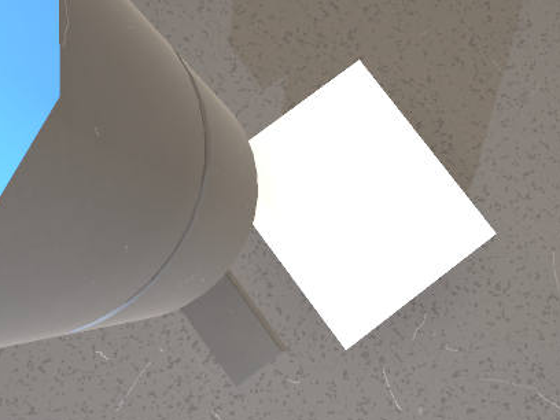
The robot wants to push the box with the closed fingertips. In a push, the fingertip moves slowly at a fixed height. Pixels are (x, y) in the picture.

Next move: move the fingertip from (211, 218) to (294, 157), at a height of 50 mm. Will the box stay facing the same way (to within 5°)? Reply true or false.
false
